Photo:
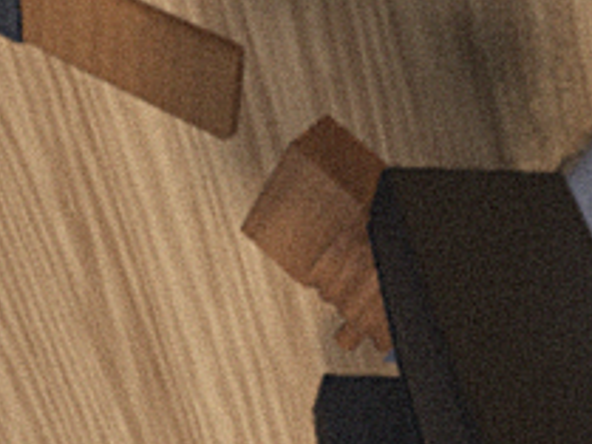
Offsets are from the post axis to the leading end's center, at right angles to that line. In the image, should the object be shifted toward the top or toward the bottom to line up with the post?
Toward the top
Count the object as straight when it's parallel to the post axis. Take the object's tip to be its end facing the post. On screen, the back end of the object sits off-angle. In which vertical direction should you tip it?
Up
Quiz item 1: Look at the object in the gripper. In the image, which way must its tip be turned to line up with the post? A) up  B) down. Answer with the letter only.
B
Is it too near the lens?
Yes
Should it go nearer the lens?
No
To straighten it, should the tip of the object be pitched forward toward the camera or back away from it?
The tip should be pitched back away from the camera.
